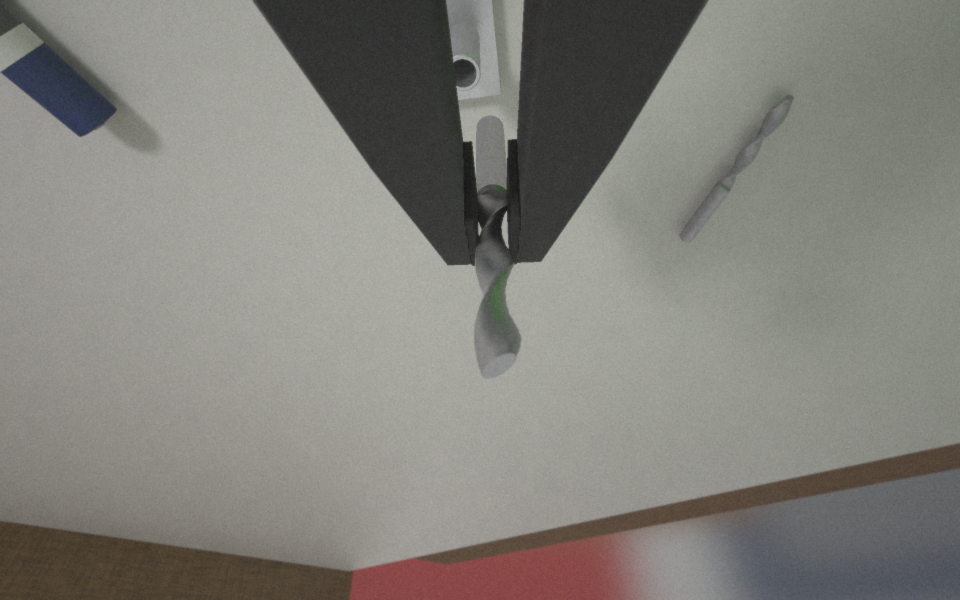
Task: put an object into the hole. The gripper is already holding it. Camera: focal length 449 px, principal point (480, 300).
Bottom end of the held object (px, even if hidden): (489, 127)
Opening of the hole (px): (462, 73)
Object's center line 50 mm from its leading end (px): (493, 222)
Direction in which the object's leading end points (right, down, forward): [0.00, -0.71, 0.70]
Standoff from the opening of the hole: 41.8 mm
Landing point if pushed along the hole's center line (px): (486, 68)
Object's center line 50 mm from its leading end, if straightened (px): (495, 236)
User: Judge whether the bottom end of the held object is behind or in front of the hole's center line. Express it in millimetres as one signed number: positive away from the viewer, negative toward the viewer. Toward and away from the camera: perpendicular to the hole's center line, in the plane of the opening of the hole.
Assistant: -1.6
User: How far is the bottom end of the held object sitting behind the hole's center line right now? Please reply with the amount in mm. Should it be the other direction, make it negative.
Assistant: -1.6
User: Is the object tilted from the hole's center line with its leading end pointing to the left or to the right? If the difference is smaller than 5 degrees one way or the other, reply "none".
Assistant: none
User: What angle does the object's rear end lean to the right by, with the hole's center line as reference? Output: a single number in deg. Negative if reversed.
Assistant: -0.7
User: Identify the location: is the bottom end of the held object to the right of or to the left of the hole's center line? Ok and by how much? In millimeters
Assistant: Right, 9.0 mm
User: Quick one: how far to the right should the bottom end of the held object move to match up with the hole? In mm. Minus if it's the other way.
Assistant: -9.0
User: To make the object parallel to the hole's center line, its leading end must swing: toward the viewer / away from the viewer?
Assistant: Toward
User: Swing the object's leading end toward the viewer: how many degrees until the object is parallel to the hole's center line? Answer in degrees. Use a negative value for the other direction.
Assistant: +4.9
